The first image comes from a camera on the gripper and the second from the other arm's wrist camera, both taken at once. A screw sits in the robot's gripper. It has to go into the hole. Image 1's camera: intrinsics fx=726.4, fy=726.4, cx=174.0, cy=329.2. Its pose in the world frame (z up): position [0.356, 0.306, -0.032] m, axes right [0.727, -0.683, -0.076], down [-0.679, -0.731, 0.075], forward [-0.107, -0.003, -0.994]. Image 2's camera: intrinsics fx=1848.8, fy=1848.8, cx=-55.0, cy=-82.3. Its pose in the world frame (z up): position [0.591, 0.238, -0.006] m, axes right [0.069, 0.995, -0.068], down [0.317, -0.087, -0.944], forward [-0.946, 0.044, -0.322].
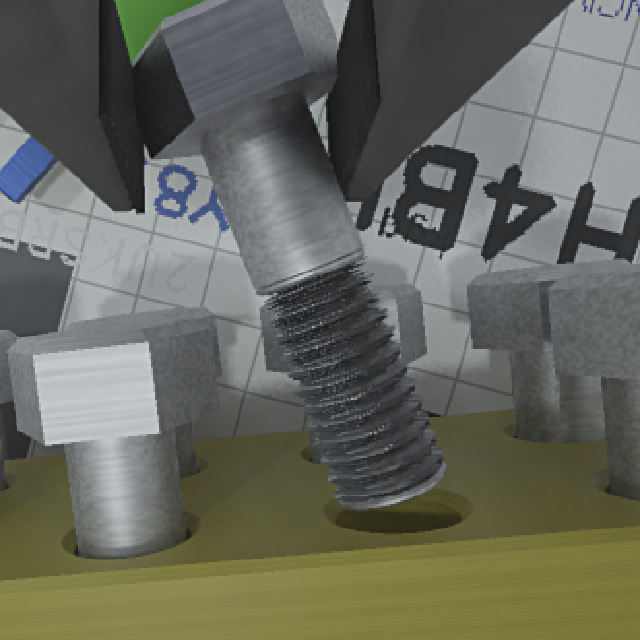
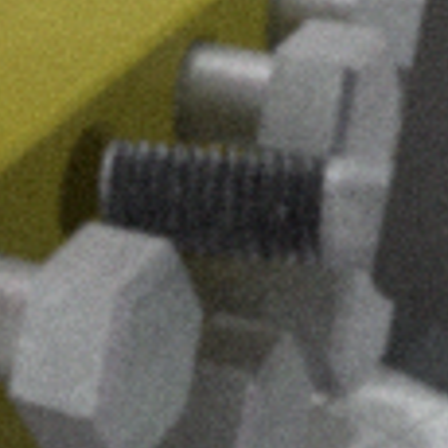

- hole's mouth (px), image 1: (395, 507)
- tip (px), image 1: (392, 486)
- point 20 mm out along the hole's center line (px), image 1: (381, 363)
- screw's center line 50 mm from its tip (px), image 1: (259, 144)
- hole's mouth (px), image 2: (91, 187)
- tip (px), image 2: (110, 192)
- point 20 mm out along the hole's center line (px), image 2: (217, 215)
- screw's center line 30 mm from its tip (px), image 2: (319, 210)
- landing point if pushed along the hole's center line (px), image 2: (91, 188)
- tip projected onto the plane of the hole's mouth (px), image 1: (394, 507)
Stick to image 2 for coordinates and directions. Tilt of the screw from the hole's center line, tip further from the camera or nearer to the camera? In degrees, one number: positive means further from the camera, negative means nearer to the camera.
-13
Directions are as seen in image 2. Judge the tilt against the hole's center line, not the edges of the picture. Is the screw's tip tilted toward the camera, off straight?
Yes.
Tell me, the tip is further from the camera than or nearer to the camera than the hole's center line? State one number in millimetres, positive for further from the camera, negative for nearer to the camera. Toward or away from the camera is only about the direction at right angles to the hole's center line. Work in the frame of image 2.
0.2
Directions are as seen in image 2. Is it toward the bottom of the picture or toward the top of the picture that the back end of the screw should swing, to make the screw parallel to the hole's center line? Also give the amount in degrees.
down, 7 degrees
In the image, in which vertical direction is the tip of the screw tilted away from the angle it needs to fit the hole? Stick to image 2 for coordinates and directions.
Down
